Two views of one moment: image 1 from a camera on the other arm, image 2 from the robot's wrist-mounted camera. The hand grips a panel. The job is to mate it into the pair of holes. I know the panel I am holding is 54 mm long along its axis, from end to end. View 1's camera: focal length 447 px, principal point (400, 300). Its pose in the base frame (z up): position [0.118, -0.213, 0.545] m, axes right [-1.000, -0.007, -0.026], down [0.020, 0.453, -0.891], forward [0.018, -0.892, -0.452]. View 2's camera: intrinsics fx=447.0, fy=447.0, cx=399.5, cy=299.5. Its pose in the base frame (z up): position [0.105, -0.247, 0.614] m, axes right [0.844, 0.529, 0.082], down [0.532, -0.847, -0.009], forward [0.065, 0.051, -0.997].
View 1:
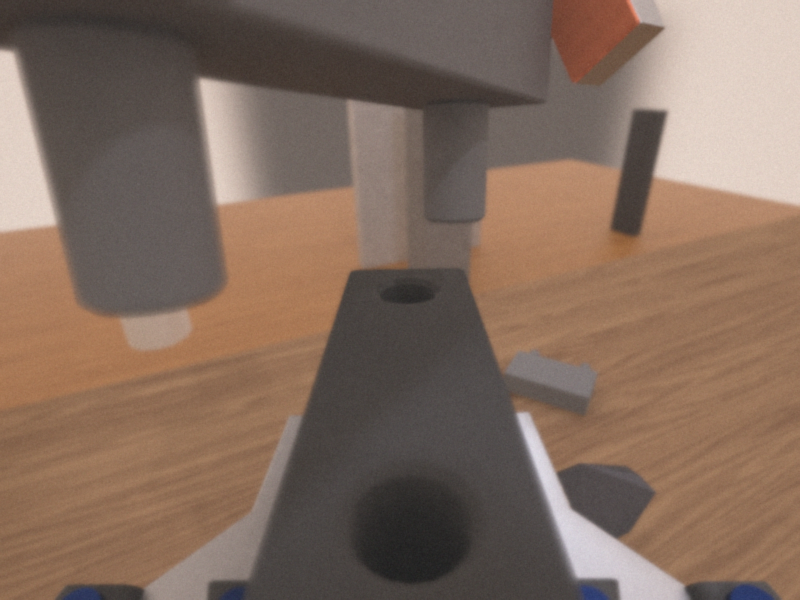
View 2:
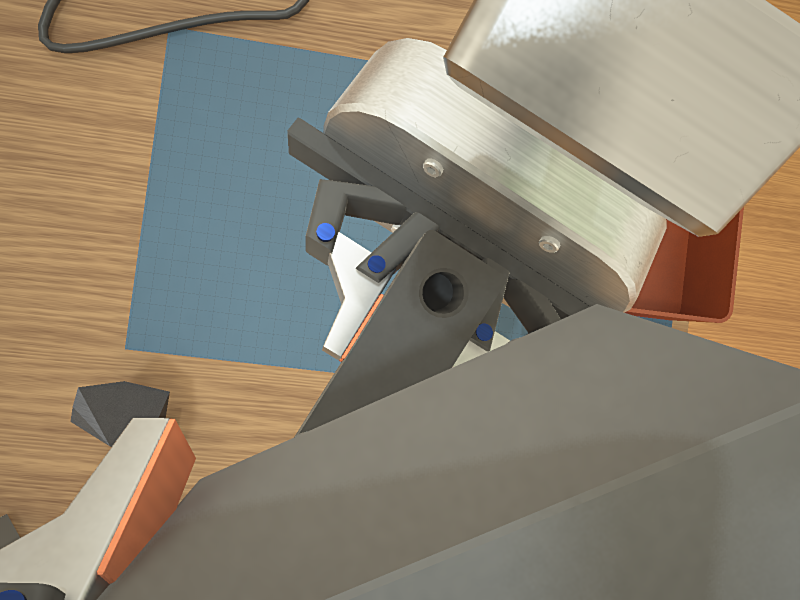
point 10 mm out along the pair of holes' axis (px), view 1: (407, 281)
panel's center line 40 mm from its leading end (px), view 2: (424, 551)
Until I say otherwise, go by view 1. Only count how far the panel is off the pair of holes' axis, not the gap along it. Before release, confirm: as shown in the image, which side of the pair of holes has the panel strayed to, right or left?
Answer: Left
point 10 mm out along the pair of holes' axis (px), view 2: (392, 387)
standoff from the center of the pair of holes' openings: 14.2 mm
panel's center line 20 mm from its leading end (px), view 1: (349, 32)
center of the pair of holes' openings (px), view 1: (408, 360)
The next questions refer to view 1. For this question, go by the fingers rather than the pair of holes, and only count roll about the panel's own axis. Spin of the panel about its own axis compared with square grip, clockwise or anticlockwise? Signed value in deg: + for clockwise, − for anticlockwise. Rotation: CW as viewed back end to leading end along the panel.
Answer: -25.1
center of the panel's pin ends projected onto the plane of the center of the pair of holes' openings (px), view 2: (409, 389)
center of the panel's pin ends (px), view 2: (414, 406)
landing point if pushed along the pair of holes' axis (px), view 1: (366, 360)
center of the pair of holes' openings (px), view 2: (390, 376)
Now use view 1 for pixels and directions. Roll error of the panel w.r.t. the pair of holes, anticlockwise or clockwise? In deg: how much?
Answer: clockwise, 33.0°
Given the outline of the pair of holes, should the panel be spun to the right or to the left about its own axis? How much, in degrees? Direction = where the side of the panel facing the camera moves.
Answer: right, 33.0°
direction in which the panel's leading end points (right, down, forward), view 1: [0.02, 0.95, 0.30]
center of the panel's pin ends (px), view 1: (360, 244)
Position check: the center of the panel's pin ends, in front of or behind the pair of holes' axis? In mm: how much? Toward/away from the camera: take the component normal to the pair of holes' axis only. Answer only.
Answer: behind, 0.4 mm
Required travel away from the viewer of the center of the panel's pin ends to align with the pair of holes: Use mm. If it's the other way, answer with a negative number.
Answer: -0.4
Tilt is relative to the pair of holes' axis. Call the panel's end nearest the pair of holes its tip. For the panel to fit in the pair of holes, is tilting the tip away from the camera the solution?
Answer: Yes
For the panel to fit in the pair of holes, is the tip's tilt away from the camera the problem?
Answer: No
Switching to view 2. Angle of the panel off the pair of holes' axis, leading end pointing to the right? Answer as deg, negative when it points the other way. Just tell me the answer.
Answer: 3.1
